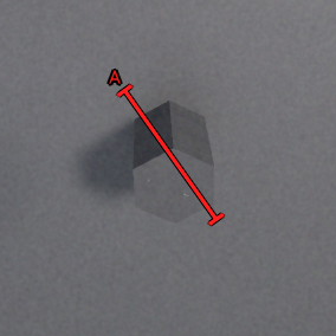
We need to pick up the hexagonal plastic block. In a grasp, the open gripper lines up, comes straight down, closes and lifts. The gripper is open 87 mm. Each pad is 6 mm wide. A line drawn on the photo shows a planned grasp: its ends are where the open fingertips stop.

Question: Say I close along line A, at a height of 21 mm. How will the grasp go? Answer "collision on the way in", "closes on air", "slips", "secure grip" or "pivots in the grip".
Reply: secure grip
